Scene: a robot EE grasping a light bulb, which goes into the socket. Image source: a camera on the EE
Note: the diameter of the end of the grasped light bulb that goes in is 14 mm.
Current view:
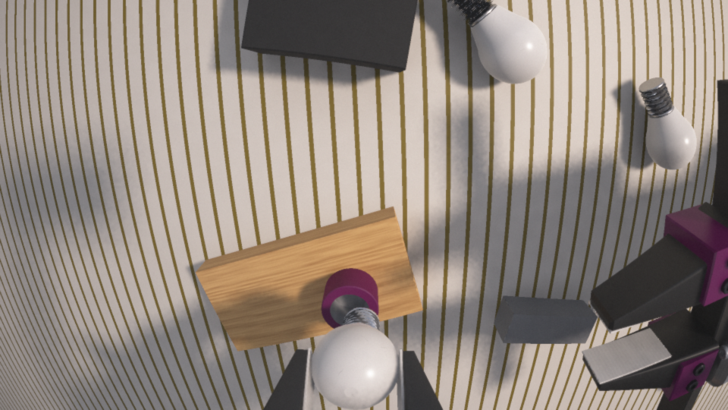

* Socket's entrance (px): (349, 311)
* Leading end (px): (361, 323)
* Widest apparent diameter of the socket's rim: 39 px
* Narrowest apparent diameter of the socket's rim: 32 px
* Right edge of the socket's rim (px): (369, 312)
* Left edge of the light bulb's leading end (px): (344, 321)
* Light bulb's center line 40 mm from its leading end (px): (352, 385)
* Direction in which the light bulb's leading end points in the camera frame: [0.06, -0.15, 0.99]
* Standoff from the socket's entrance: 6.8 mm
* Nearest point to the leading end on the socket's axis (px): (349, 321)
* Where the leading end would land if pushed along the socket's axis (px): (362, 312)
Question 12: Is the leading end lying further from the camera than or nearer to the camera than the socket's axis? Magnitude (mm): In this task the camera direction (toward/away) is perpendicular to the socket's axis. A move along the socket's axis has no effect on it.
Further, 0.5 mm
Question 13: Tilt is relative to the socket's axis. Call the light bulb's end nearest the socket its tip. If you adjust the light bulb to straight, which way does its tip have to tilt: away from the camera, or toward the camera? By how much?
Toward the camera, 9 degrees
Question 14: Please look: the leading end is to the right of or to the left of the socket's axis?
Right
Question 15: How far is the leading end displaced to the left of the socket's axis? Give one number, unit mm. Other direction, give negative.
-4.8
